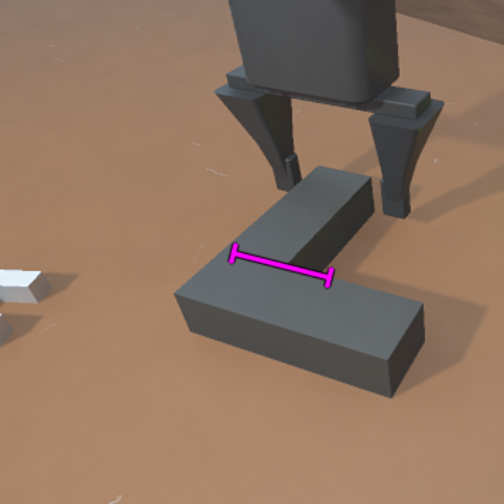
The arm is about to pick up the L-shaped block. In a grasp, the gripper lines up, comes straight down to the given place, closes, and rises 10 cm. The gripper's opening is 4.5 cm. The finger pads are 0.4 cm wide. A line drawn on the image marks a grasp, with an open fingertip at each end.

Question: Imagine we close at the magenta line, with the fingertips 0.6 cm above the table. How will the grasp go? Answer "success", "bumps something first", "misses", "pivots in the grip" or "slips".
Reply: success
